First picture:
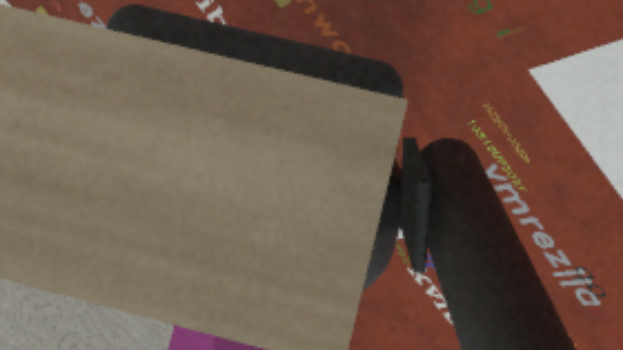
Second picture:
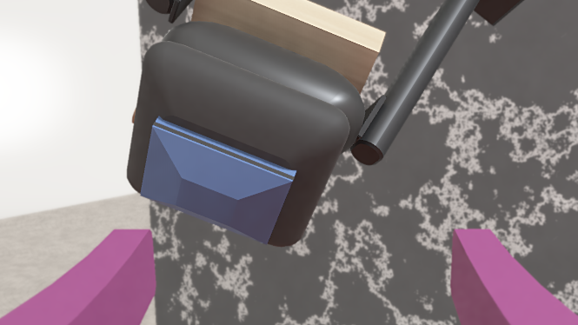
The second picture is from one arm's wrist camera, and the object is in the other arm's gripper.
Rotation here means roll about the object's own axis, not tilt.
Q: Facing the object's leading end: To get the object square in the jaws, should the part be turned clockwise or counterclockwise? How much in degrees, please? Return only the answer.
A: 14 deg clockwise

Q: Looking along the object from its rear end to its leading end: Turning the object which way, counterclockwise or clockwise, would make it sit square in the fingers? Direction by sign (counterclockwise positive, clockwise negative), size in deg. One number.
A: 14

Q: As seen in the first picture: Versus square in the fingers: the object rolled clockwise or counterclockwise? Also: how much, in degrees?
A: 14 deg clockwise

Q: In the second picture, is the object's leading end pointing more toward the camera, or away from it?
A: toward

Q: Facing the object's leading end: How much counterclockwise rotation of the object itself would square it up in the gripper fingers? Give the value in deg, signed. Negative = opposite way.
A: -14
